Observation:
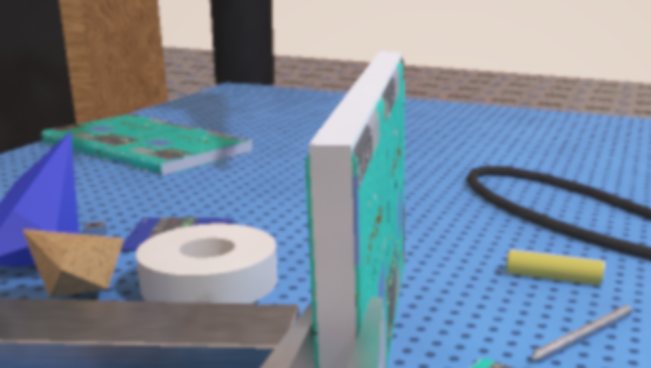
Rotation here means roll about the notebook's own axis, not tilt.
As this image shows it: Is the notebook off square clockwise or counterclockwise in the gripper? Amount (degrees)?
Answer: 4° clockwise

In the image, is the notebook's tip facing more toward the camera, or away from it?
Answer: away

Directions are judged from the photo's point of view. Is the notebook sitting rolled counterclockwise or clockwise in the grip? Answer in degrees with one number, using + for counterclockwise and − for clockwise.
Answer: -4

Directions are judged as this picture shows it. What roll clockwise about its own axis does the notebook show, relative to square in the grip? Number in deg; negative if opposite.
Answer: 4

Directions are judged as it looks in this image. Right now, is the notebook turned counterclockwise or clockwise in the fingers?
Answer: clockwise
